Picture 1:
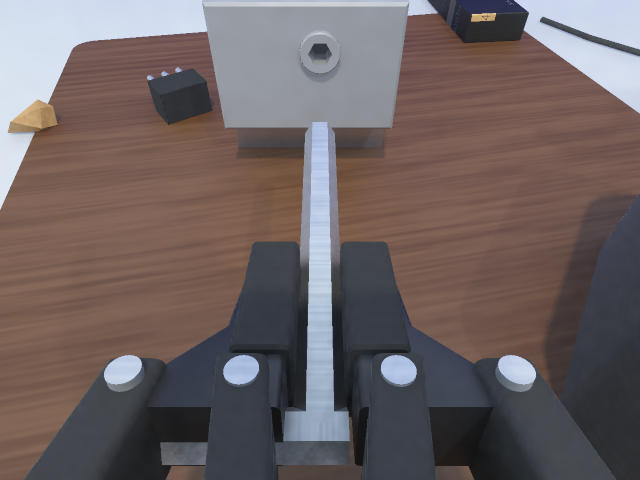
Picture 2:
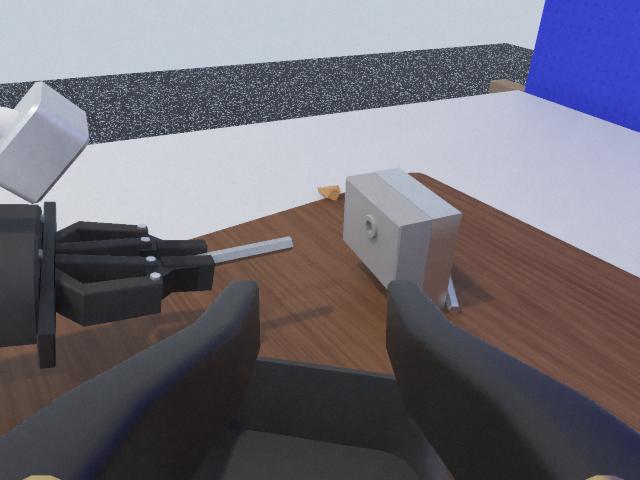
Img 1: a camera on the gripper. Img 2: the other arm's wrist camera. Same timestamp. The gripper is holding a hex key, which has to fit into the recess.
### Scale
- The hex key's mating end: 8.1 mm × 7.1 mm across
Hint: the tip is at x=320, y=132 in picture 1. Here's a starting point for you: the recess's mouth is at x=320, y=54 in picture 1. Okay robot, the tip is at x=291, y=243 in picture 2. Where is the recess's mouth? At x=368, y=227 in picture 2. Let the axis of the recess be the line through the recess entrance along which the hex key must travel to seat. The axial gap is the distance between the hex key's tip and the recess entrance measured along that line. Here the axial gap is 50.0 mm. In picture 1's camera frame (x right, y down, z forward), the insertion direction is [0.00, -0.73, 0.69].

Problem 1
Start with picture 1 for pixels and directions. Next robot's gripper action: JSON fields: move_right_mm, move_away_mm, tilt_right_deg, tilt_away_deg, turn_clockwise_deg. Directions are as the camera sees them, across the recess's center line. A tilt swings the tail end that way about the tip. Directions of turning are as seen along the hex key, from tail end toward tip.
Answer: {"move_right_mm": 0.0, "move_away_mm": -0.1, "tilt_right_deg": 0, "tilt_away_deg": 0, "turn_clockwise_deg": 0}
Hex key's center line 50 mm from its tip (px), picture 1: x=320, y=274
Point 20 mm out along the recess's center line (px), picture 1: x=320, y=80
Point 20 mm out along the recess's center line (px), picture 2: x=338, y=233
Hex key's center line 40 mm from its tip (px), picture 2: x=222, y=257
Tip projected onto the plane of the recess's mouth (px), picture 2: x=368, y=227
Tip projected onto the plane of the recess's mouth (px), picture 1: x=319, y=54
